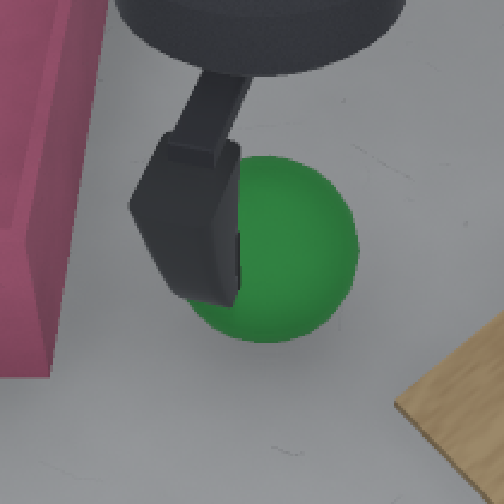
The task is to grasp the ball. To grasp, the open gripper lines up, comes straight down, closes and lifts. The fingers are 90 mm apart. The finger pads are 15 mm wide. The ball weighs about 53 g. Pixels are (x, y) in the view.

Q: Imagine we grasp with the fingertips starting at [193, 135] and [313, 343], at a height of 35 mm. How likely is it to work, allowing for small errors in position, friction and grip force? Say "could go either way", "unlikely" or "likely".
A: could go either way
